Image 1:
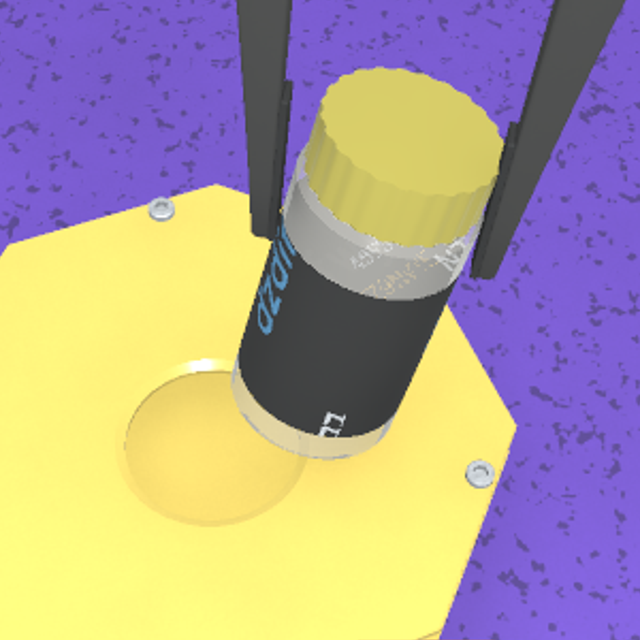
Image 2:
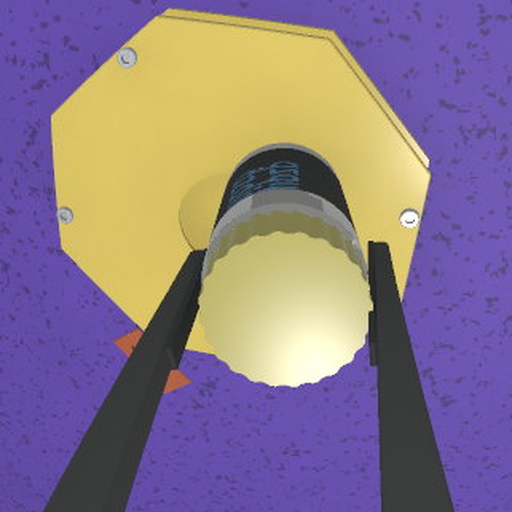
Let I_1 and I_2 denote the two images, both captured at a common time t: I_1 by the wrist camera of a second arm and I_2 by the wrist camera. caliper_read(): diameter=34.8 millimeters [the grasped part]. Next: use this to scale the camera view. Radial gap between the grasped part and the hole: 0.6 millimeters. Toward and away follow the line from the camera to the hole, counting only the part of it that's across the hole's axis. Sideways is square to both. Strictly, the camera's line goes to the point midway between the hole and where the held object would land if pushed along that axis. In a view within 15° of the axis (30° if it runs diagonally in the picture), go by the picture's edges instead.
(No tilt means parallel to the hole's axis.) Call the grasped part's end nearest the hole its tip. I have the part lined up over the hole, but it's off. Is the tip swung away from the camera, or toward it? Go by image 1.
Toward the camera.

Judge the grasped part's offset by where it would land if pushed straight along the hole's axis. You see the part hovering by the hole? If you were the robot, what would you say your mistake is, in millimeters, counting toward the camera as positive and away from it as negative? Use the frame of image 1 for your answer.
-8.0 mm

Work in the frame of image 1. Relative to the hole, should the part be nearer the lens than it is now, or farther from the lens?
Nearer

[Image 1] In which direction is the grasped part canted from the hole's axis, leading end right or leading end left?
Left

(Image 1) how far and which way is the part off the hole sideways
20.4 mm right

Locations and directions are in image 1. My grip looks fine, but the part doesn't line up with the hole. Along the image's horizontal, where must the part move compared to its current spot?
To the left of it.

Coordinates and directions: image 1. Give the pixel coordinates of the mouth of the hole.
(212, 440)

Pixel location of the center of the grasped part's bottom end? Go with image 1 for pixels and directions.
(311, 398)

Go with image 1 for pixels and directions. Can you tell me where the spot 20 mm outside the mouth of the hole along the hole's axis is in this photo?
(210, 388)

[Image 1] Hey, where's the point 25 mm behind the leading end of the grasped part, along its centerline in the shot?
(342, 317)

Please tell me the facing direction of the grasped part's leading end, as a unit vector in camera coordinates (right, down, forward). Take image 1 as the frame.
[-0.27, 0.64, 0.72]

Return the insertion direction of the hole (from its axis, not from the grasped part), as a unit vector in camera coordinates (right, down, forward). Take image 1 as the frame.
[-0.07, 0.54, 0.84]

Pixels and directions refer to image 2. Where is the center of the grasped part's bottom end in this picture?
(283, 198)

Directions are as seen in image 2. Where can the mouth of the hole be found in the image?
(232, 226)

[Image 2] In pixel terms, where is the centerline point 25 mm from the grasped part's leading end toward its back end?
(284, 227)

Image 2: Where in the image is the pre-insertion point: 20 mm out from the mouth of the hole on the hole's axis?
(217, 262)

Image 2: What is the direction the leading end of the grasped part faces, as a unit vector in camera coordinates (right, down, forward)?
[-0.17, -0.28, 0.94]

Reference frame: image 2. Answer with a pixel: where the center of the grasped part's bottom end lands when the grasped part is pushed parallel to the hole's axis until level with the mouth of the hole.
(285, 192)

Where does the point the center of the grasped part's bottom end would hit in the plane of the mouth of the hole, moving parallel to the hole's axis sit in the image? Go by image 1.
(310, 408)

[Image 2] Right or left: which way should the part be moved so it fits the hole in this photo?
left

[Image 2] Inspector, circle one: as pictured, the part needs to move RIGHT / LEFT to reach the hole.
Left
